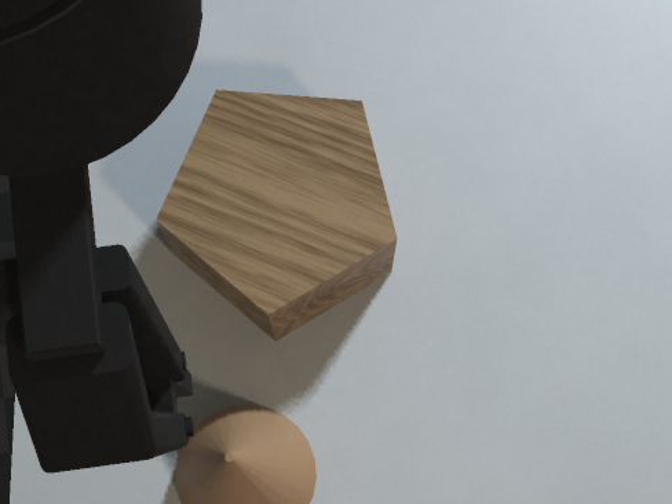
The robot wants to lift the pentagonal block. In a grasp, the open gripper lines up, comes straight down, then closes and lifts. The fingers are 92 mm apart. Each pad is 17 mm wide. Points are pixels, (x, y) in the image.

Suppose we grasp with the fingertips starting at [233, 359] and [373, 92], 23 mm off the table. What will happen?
It's held firmly, and lifts cleanly.
